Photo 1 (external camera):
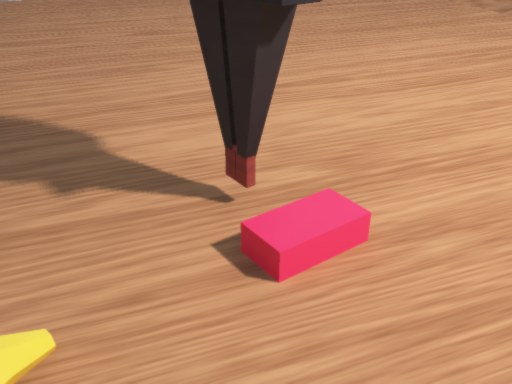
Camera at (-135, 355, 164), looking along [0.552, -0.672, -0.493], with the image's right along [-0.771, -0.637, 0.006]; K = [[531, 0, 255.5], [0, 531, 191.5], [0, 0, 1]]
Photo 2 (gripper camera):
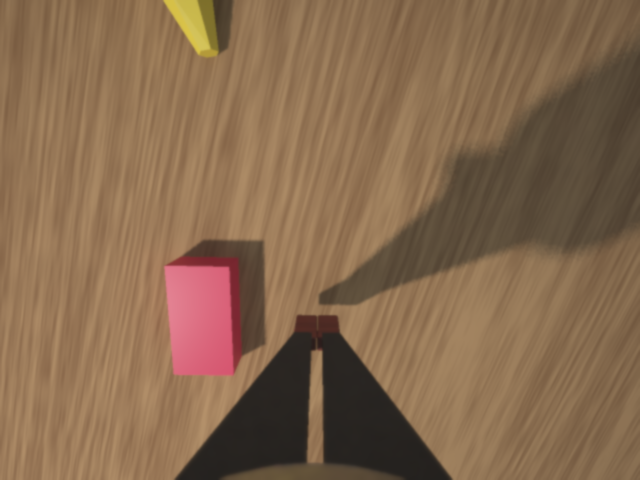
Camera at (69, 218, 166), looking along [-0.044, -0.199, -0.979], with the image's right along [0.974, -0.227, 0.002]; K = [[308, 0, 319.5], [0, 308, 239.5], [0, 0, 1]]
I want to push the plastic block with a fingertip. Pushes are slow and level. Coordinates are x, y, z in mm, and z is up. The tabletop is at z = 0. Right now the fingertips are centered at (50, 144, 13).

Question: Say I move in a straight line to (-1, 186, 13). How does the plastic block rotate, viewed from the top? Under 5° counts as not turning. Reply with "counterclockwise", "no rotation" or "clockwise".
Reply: counterclockwise

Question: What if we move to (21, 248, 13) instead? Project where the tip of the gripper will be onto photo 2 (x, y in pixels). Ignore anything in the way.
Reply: (205, 135)

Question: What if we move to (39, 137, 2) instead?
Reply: (301, 327)
